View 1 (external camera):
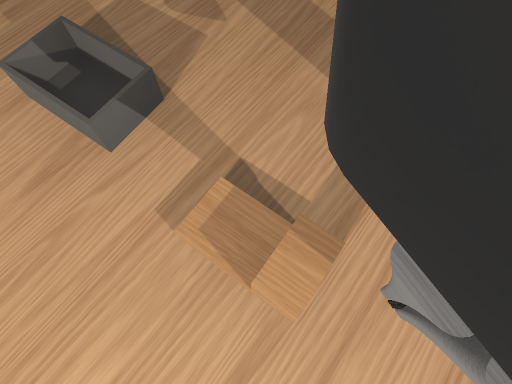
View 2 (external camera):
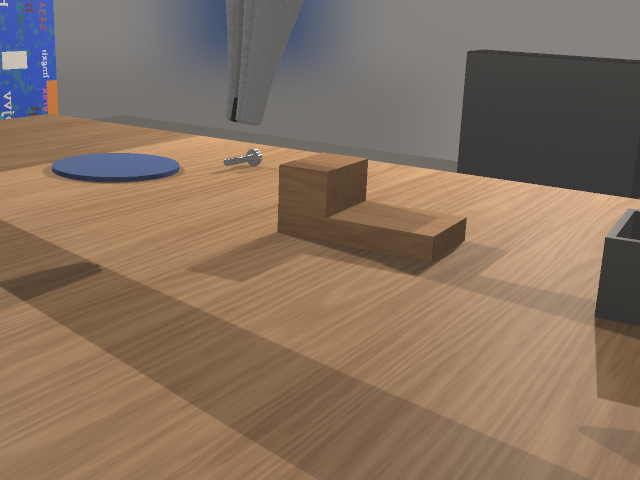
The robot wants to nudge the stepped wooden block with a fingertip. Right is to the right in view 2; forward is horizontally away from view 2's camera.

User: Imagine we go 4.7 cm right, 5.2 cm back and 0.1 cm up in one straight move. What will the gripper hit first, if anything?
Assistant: Nothing
